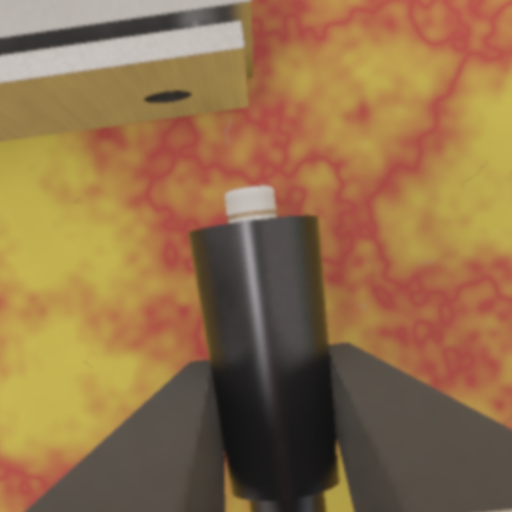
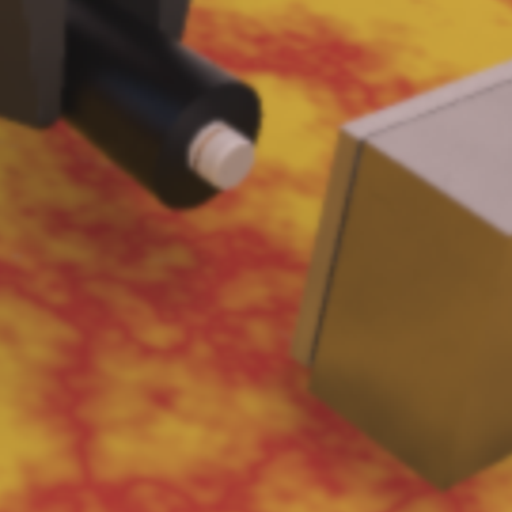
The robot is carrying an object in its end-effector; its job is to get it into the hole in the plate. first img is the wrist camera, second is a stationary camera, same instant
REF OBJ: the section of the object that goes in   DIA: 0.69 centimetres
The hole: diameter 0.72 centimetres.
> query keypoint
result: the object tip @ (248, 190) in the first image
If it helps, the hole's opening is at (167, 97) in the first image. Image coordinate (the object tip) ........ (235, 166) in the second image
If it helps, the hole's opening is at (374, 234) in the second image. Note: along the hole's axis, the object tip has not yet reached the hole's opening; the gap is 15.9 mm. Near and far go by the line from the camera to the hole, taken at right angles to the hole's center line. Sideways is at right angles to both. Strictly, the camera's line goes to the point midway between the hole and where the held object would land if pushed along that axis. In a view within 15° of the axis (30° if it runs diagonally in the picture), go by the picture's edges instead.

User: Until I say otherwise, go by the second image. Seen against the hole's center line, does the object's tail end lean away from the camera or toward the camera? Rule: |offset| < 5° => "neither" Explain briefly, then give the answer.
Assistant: Tip at (235, 166)
30 mm back along its center line: (81, 54)
If it were straight, that would be at (79, 56)
The difference has a component of 0.2 px away from the camera
At about 4.5 px/mm, that's 0.2 / 4.5 = 0.0 mm
Its tail end leans asin(0.0 / 30) = 0° that way
Answer: neither
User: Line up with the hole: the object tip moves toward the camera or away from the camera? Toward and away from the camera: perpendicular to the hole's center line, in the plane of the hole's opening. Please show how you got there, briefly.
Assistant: The second image: tip at (235, 166), hole at (374, 234)
The first image: tip at (248, 190), hole at (167, 97)
Let g be the gap along the axis, d the offset away from the second image's camera, and s the offset downward in the second image
s ≈ 2.9 mm
In the second image it looks 19.0 mm out along the axis: 0.87 g - 0.49 d = 19.0
In the first image it looks 9.7 mm across the axis (right is positive): -0.73 d + 0.68 s = 9.7
Solving: g = 15.9 mm, d = -10.6 mm
Answer: away
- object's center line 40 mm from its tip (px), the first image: (283, 466)
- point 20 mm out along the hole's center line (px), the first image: (185, 230)
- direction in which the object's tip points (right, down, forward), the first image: [-0.12, -0.99, -0.01]
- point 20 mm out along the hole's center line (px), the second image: (262, 157)
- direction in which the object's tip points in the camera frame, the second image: [0.64, 0.44, -0.63]
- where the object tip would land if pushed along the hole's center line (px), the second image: (325, 229)
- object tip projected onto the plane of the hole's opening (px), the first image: (234, 80)
